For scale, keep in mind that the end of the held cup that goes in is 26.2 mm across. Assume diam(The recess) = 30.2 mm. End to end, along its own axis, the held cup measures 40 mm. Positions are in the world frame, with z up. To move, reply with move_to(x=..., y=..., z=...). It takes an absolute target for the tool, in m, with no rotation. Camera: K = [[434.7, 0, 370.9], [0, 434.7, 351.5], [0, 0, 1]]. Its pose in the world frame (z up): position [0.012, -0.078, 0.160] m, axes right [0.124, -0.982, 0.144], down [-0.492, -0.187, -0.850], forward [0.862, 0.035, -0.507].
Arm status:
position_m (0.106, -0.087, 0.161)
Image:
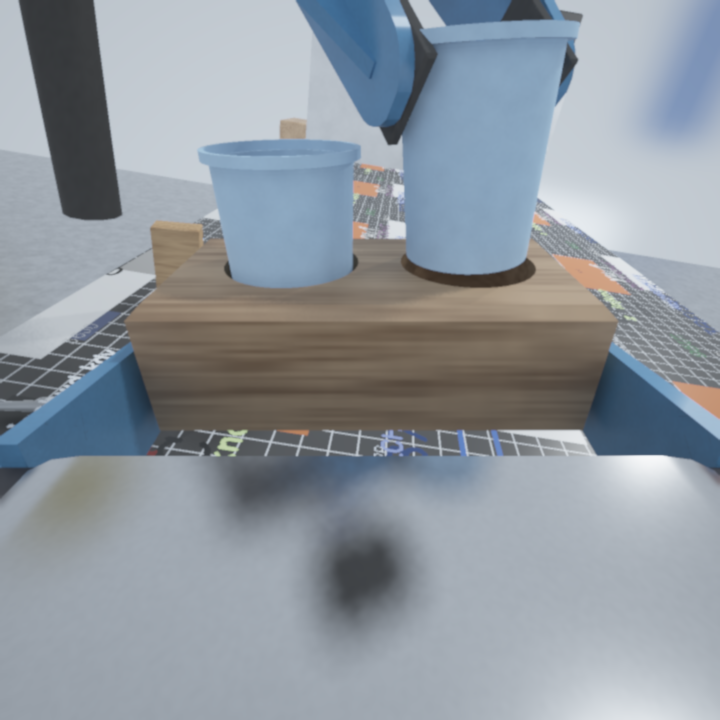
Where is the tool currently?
(0.106, -0.087, 0.161)
